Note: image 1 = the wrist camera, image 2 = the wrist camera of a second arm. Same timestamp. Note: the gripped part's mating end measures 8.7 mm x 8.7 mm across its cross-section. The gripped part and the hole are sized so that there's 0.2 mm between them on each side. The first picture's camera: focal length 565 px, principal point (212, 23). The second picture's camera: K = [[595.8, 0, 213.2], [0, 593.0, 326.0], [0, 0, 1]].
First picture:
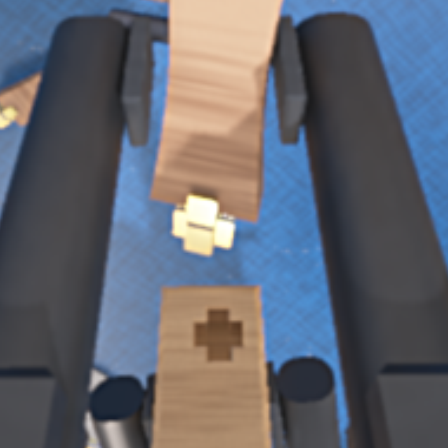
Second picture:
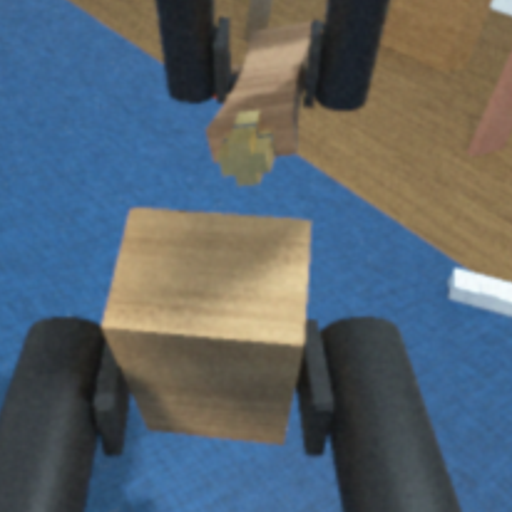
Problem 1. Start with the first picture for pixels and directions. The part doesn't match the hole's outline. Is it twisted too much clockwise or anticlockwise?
clockwise
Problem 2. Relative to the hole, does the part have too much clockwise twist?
Yes.
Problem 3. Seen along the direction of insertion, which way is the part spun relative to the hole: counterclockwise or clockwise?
It's spun clockwise.
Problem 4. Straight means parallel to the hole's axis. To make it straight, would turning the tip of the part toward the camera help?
No
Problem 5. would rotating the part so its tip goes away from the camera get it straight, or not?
yes
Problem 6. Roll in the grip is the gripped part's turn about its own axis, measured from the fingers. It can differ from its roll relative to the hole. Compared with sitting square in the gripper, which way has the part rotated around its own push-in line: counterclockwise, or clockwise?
It has rotated clockwise, by 13 degrees.
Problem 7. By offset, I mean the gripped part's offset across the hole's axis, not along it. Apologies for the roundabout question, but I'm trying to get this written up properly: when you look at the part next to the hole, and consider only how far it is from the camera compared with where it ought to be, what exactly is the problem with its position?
It's too far from the camera
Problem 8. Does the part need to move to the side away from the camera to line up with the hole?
No
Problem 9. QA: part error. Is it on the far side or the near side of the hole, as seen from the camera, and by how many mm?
Far side, 3.8 mm
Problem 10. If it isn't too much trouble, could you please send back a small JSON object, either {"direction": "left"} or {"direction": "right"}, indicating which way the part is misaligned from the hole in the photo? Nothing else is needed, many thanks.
{"direction": "left"}
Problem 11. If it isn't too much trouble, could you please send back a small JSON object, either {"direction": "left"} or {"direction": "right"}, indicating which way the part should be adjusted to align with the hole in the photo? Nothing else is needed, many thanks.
{"direction": "right"}
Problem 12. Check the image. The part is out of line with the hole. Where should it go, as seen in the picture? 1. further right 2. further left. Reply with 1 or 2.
1
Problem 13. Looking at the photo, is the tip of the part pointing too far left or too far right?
It's pointing too far left.
